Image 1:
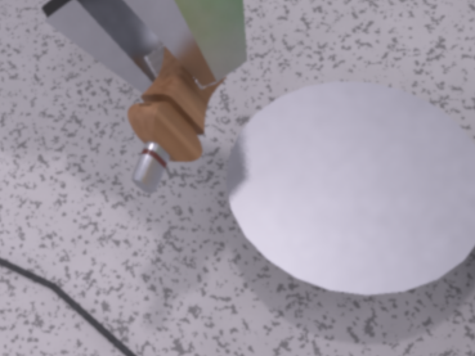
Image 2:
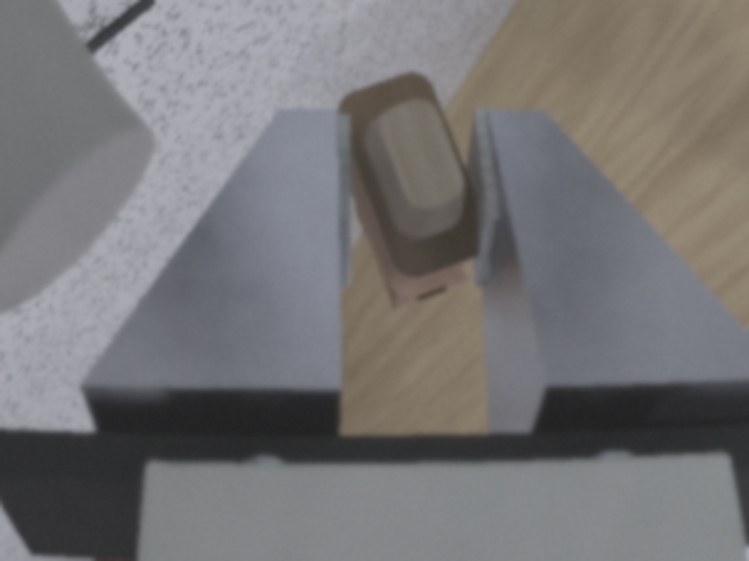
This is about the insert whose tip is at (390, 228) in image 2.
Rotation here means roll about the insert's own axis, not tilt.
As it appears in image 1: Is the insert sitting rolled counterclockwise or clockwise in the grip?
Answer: clockwise
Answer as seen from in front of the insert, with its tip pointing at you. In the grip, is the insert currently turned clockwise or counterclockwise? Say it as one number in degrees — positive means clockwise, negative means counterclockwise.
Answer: 20
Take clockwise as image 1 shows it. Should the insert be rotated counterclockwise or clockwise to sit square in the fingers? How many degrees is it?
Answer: 20° counterclockwise
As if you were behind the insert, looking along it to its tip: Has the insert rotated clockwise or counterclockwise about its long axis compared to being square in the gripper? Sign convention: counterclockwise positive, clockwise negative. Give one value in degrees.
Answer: 20
